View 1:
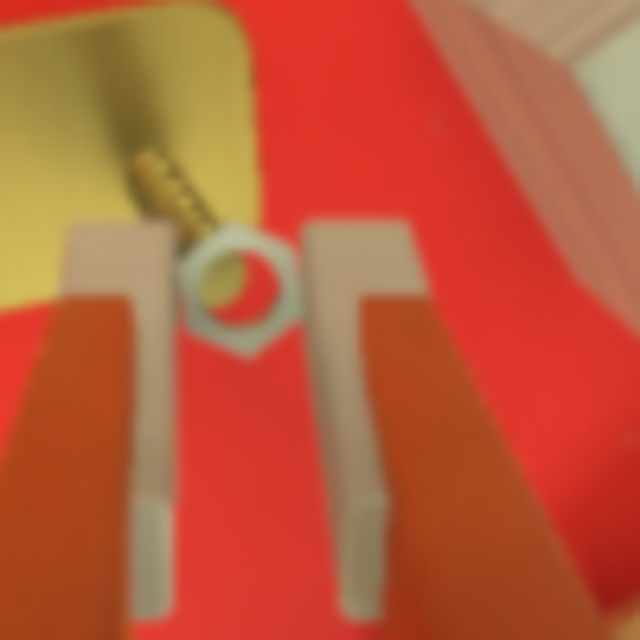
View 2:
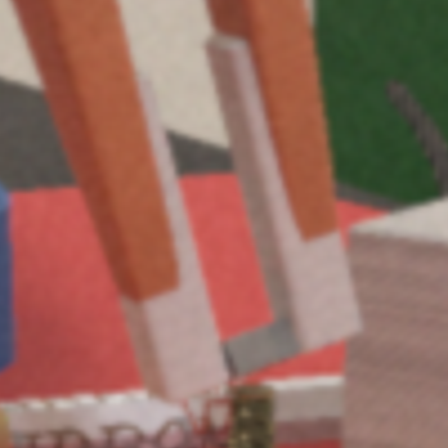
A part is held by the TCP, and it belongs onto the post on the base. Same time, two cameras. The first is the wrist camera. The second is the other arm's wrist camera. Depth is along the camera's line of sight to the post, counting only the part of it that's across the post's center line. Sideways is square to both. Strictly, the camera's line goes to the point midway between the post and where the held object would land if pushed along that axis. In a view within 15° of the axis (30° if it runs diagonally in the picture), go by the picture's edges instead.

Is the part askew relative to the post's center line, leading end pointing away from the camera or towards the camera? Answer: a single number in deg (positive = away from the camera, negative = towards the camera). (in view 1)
26.3
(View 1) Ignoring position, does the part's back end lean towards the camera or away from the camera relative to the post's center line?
towards
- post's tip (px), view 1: [215, 278]
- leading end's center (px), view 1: [238, 284]
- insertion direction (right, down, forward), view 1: [-0.26, -0.35, 0.90]
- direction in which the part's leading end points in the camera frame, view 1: [0.00, 0.01, 1.00]
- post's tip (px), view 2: [253, 388]
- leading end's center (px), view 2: [262, 370]
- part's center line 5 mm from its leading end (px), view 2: [247, 333]
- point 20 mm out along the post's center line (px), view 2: [254, 231]
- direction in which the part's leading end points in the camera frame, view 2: [0.36, 0.93, 0.09]
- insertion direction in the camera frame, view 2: [-0.02, 0.94, 0.33]
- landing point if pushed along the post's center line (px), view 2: [262, 386]
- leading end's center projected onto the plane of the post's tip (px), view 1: [231, 273]
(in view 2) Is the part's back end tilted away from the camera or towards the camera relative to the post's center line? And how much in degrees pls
away, 15.0 deg
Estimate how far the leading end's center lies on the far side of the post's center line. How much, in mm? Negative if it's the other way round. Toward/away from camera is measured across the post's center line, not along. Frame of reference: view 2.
0.8
